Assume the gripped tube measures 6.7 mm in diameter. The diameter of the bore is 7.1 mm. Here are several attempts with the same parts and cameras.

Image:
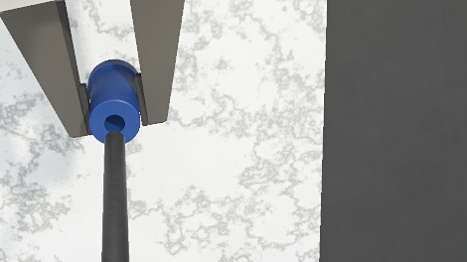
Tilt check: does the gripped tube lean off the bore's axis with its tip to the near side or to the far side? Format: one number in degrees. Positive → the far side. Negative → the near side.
0
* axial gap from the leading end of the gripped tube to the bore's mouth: 10 mm

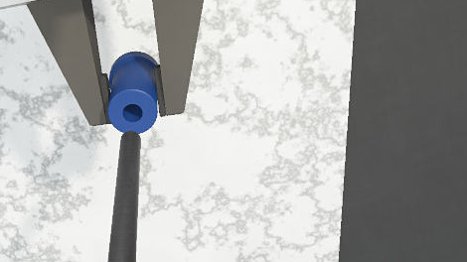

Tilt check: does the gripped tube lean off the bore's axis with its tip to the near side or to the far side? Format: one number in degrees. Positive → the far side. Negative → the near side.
0
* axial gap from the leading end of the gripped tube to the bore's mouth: 18 mm

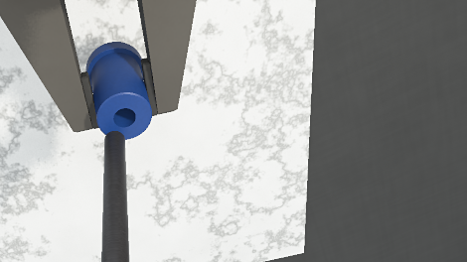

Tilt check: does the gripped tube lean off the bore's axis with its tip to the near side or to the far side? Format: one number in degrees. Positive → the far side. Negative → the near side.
7
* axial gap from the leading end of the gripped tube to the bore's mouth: 1 mm

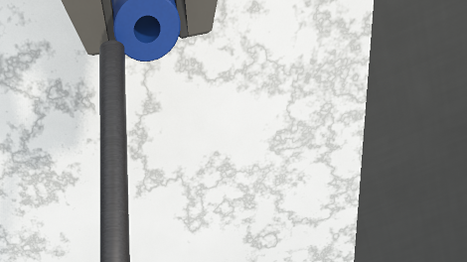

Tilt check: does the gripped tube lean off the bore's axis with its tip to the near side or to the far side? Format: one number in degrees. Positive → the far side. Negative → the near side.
-29
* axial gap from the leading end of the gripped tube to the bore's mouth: 3 mm
